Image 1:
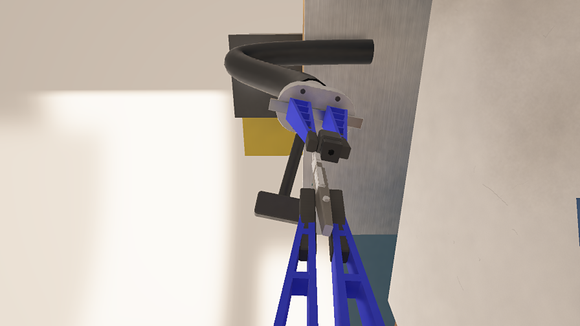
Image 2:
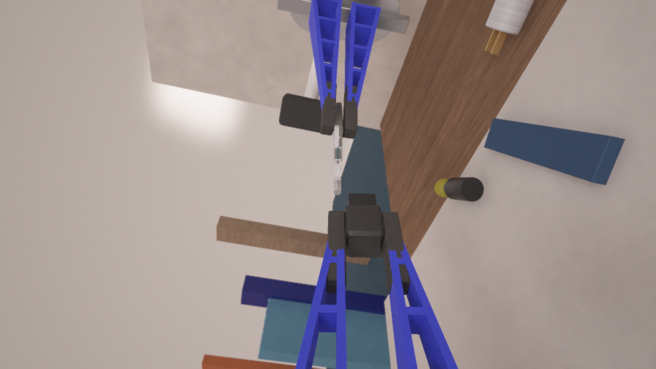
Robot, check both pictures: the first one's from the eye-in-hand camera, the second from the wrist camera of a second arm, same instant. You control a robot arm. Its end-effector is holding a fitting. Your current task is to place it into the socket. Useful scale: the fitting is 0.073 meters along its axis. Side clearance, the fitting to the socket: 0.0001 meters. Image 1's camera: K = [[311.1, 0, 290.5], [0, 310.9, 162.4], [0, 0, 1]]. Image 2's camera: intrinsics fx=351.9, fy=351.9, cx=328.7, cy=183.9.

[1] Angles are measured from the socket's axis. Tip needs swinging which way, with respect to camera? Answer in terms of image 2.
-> Toward the camera.
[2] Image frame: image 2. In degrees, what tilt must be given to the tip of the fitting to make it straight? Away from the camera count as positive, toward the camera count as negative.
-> -4°
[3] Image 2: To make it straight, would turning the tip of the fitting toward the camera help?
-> Yes
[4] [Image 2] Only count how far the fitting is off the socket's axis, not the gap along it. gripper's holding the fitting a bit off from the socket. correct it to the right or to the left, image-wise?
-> to the right
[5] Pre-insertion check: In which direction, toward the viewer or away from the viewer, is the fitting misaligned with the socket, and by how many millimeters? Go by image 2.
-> Toward the viewer, 1.8 mm
